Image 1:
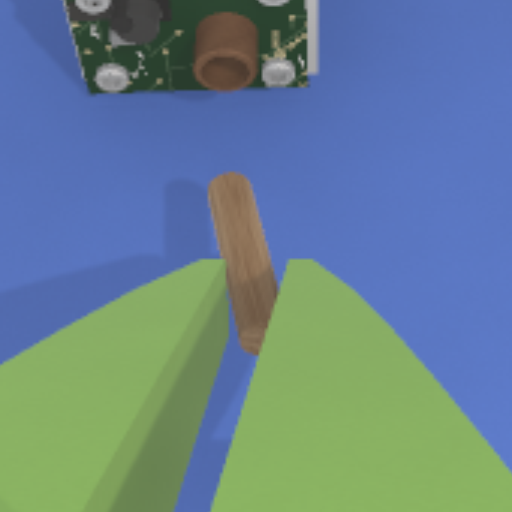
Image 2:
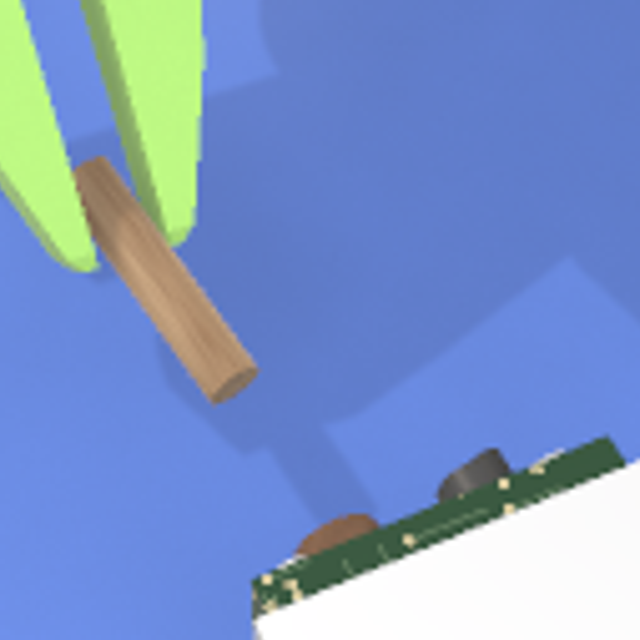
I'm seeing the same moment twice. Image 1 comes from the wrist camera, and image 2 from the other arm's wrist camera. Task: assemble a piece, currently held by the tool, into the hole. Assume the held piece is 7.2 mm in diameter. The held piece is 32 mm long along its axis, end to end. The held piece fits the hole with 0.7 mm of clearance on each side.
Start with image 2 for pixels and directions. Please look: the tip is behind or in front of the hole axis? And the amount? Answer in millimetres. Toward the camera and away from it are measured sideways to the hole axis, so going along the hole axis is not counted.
In front, 0.5 mm
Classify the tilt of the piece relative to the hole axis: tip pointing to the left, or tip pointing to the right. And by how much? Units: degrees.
Right, 7 deg
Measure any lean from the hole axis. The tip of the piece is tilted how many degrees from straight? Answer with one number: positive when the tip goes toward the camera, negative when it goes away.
-17°
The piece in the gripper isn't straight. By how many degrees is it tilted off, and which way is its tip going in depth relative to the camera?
17°, tip away from the camera
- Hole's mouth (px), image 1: (224, 72)
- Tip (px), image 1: (229, 190)
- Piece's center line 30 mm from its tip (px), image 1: (262, 325)
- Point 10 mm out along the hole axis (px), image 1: (223, 117)
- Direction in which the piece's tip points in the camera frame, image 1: [-0.24, -0.65, 0.72]
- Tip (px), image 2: (234, 385)
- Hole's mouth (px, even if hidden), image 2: (334, 542)
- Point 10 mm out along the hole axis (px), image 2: (297, 476)
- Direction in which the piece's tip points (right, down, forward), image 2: [0.58, 0.81, -0.09]
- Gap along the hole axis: 24.9 mm
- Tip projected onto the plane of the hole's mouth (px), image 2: (322, 546)
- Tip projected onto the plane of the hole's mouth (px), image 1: (233, 72)
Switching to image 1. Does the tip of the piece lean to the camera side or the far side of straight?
It leans to the far side, by 16°.
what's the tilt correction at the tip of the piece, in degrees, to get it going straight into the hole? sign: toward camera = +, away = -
+16°
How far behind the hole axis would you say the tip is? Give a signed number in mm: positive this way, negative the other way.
-0.3
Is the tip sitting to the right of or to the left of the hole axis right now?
Right
